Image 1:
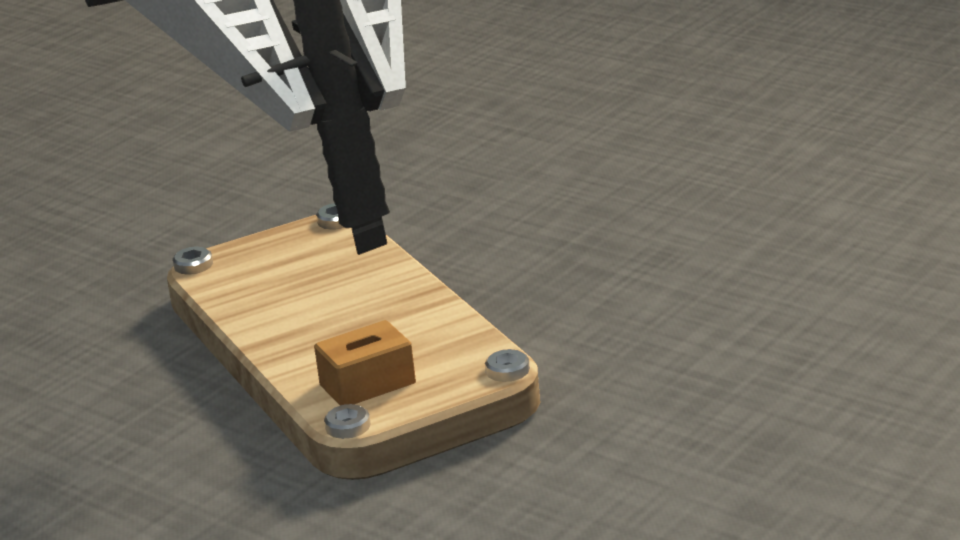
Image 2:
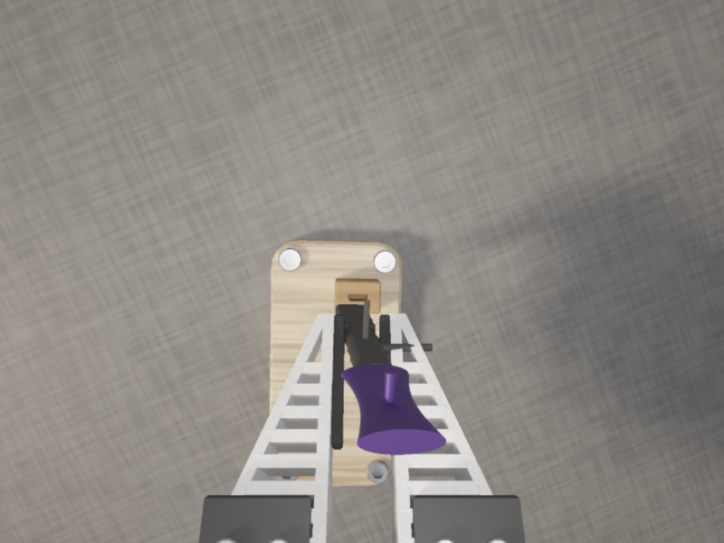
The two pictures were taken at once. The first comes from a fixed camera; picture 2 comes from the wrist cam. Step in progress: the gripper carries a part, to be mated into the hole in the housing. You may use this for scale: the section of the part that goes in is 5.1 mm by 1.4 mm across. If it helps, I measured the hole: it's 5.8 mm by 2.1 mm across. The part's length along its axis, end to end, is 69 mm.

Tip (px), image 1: (371, 248)
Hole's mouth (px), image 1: (362, 342)
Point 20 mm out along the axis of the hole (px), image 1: (346, 226)
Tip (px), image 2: (348, 306)
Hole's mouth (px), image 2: (358, 297)
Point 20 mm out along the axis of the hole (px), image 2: (363, 310)
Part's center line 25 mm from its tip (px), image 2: (360, 337)
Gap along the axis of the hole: 15.2 mm
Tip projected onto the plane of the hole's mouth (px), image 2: (346, 297)
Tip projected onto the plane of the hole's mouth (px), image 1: (382, 335)
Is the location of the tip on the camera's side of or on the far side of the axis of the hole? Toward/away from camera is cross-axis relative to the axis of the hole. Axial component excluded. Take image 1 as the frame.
Far side
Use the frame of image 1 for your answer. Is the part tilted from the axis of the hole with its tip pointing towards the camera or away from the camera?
Towards
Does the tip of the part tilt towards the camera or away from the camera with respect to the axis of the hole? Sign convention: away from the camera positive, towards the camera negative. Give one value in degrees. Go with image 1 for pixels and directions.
-3
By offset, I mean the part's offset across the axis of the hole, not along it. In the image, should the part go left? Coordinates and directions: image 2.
No
